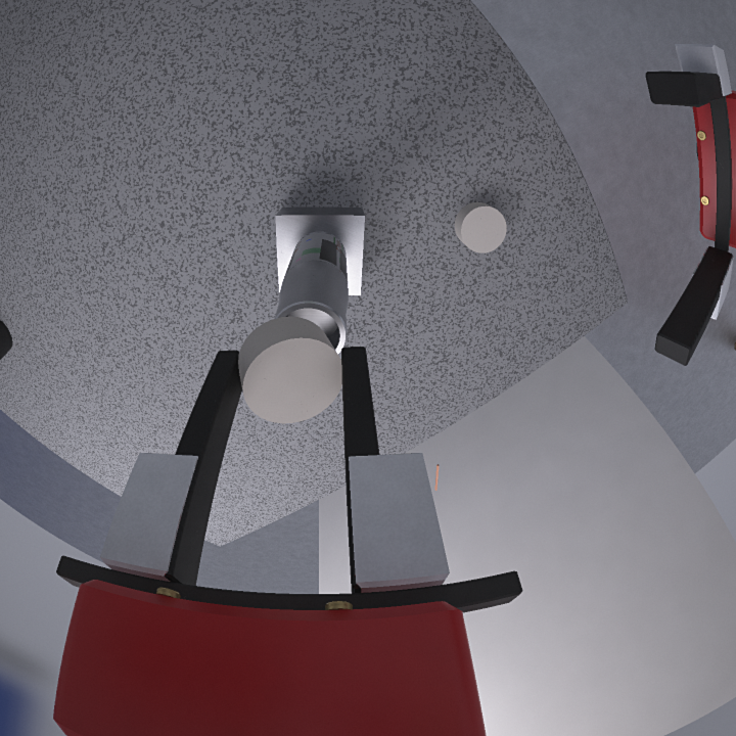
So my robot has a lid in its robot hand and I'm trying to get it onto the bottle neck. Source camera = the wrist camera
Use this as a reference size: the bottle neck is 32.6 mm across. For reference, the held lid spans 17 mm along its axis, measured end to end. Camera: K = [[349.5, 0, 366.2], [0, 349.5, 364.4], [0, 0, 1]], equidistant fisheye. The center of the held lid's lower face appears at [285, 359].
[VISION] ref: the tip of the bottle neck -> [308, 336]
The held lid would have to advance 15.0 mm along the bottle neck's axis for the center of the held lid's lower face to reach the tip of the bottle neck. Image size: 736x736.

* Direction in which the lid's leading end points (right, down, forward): [-0.39, -0.54, 0.74]
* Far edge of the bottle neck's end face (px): [303, 365]
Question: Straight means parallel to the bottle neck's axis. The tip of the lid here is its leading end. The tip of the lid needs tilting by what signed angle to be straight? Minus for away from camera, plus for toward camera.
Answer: +5°
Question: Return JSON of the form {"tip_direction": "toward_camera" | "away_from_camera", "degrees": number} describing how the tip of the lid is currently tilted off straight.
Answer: {"tip_direction": "away_from_camera", "degrees": 5}
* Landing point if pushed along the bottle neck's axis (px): [289, 338]
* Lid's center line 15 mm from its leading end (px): [293, 381]
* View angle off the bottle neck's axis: 32°
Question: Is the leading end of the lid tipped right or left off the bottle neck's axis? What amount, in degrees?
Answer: Left, 18°
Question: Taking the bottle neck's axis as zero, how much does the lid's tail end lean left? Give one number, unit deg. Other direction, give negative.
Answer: -18
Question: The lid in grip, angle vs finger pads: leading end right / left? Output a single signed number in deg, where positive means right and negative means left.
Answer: -19
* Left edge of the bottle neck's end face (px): [272, 330]
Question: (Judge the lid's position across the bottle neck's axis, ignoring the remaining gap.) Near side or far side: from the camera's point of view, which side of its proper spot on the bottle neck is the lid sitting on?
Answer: Far side
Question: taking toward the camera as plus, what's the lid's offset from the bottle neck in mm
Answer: -3.0 mm
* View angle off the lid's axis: 35°
